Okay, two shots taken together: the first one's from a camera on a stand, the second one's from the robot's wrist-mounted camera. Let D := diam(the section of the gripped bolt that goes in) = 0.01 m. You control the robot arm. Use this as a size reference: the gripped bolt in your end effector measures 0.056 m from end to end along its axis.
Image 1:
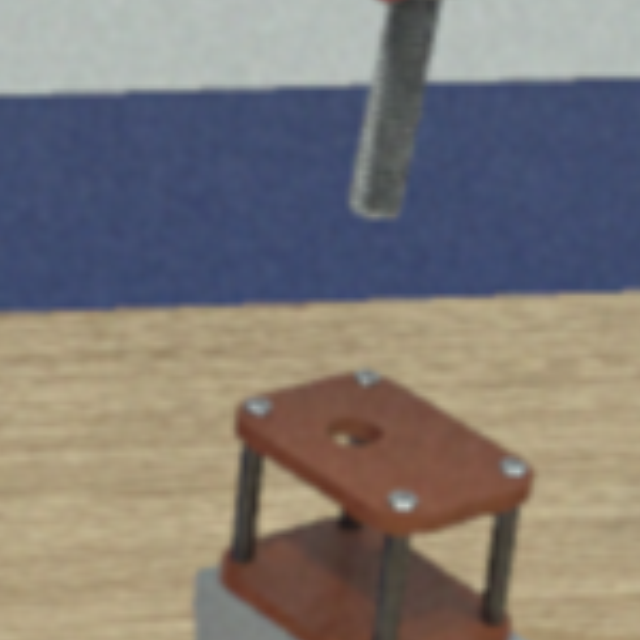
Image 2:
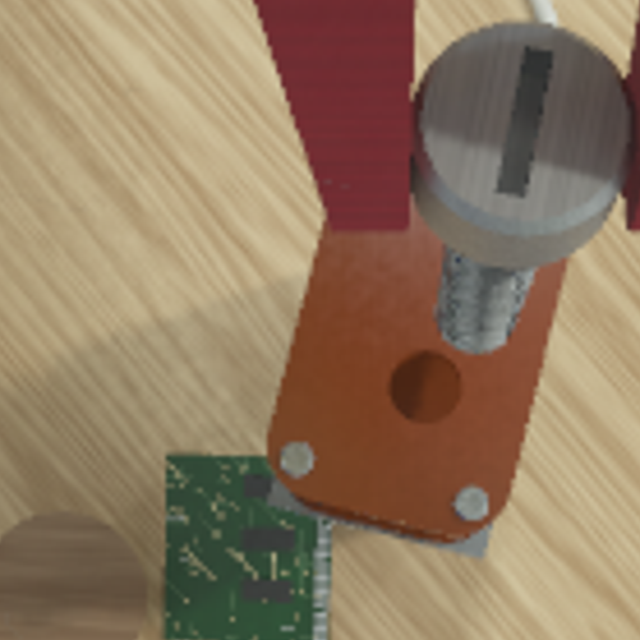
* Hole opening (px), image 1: (354, 431)
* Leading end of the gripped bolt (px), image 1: (374, 206)
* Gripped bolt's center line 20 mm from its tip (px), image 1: (393, 108)
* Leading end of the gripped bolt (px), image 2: (475, 315)
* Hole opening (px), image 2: (425, 387)
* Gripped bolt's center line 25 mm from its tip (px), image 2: (493, 247)
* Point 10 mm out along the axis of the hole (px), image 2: (427, 377)
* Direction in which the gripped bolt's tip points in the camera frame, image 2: [-0.01, 0.18, 0.98]
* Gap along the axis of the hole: 48.5 mm
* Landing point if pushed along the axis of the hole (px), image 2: (455, 377)
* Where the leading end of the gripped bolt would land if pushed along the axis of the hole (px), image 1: (346, 441)

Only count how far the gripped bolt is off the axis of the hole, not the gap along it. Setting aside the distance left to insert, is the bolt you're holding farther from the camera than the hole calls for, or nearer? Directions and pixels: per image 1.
Nearer

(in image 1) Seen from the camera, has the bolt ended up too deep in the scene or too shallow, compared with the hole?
Too shallow

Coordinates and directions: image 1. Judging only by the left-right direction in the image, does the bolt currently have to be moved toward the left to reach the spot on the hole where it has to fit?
No

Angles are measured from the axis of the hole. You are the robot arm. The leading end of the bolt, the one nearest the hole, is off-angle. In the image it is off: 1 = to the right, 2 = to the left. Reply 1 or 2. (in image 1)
2

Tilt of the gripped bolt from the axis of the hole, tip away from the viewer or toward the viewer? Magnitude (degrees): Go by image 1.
Away, 3°
